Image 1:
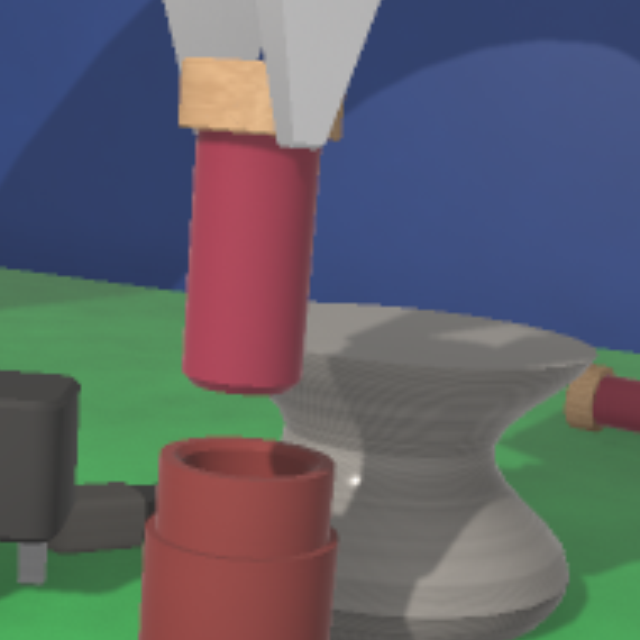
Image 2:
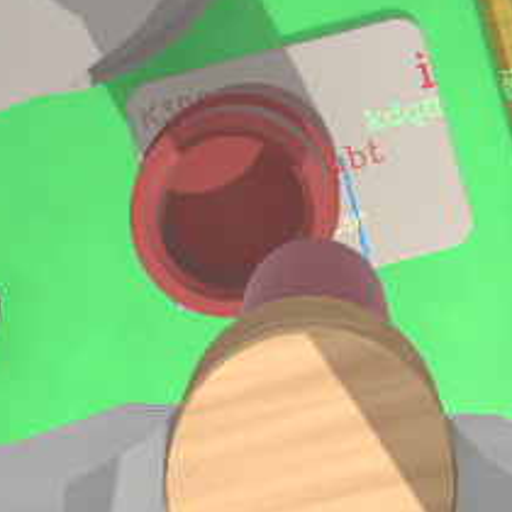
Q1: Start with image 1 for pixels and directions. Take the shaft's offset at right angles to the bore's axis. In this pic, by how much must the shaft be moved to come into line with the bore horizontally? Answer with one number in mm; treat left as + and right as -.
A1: -2.3 mm
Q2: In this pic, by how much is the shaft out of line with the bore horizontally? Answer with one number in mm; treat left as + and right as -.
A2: +2.3 mm
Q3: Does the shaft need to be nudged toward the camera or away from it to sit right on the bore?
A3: Away from it
